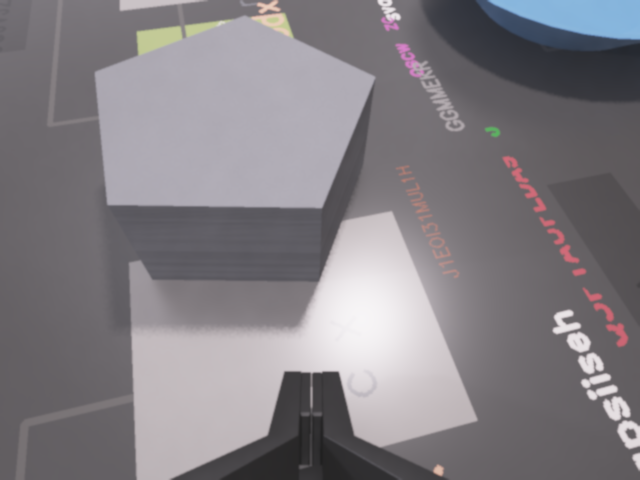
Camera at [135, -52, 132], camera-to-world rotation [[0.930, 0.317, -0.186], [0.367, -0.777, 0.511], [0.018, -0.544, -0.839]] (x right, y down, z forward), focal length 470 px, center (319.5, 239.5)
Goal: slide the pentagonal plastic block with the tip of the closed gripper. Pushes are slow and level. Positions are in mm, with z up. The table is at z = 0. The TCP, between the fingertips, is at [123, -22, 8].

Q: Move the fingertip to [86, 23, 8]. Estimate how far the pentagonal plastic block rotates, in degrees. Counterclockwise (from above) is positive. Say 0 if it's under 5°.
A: 0

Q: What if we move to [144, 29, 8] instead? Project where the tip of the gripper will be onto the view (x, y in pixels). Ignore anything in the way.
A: [436, 264]

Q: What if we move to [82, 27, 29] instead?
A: [243, 164]
